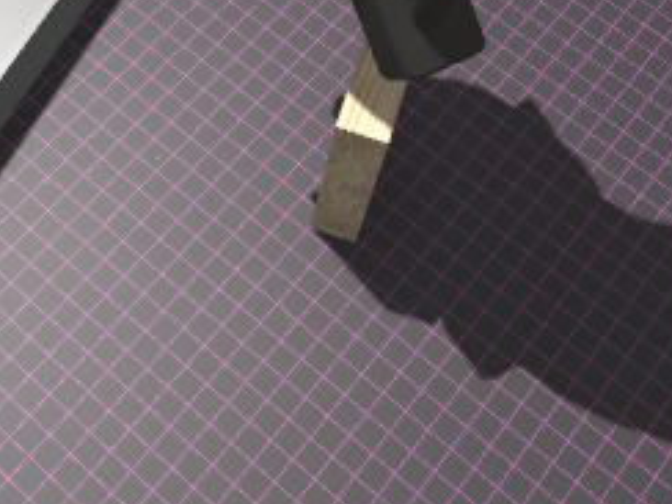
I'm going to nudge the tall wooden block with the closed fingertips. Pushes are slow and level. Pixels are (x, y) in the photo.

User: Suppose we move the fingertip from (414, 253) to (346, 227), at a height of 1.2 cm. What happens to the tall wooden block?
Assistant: It slides, and turns clockwise by about 25° (seen from above).
